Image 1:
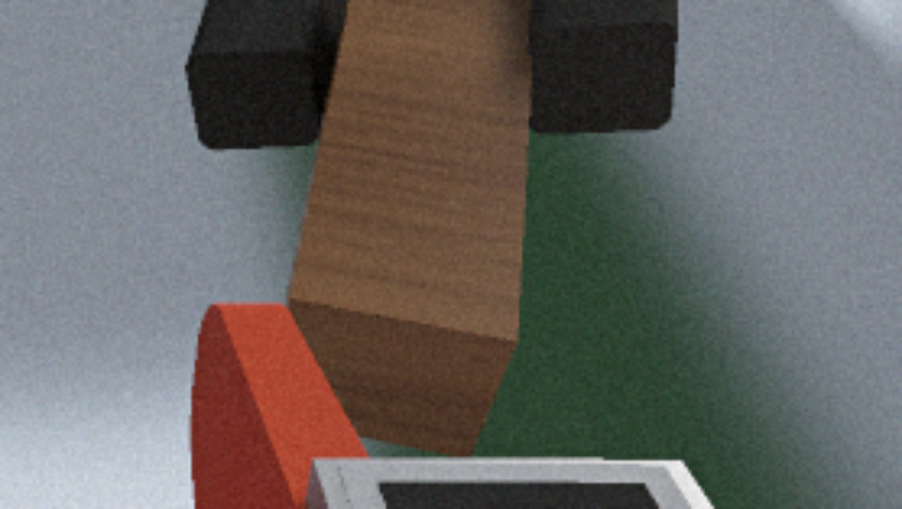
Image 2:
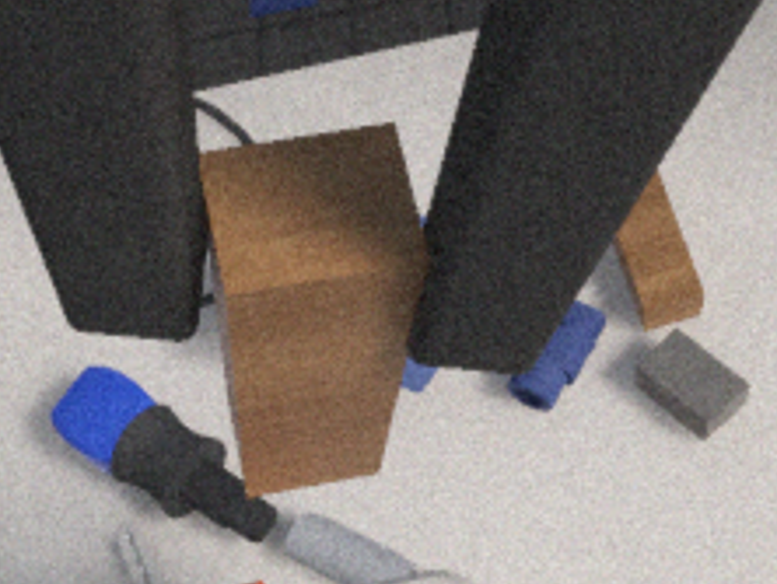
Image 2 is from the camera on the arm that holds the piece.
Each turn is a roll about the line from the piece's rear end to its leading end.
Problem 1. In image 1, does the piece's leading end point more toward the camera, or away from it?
Toward
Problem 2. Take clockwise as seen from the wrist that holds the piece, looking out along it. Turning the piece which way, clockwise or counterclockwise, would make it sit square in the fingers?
Clockwise
